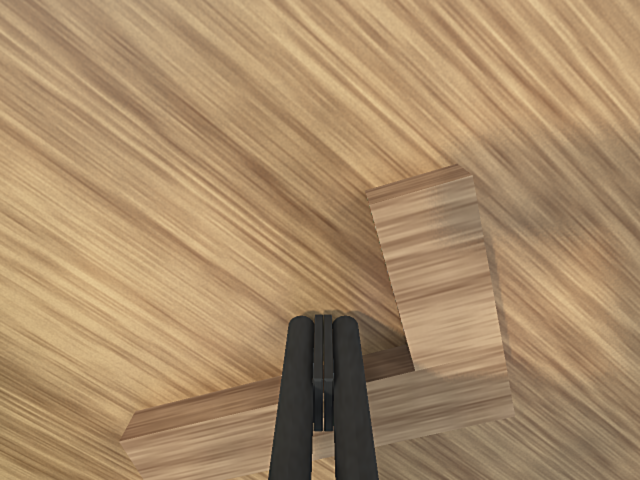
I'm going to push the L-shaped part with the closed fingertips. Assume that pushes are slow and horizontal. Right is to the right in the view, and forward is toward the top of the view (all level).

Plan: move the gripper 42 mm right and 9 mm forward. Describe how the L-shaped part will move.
It slides, and turns clockwise by about 10° (seen from above).
